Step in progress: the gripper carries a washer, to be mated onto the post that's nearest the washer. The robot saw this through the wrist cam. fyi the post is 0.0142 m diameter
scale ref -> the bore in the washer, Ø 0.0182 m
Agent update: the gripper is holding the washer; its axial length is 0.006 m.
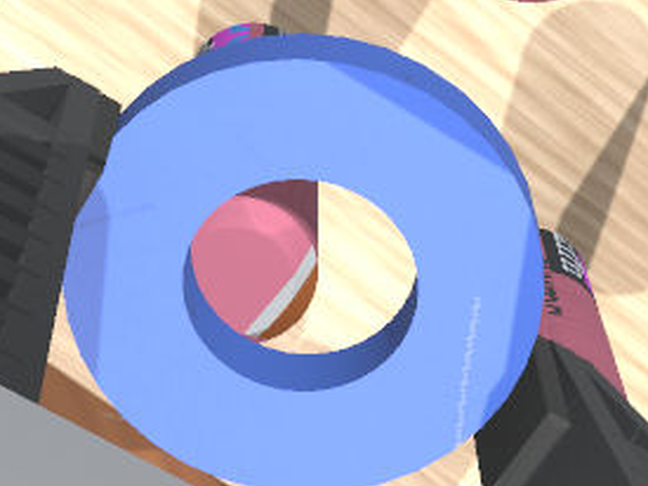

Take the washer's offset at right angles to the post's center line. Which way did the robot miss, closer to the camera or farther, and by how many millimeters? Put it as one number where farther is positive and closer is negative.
-6.2 mm
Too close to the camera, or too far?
Too close.
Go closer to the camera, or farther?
Farther.
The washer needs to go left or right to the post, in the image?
Left
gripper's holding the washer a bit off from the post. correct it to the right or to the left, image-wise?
to the left
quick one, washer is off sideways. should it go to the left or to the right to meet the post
to the left
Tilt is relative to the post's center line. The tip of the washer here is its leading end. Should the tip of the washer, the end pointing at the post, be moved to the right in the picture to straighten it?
No
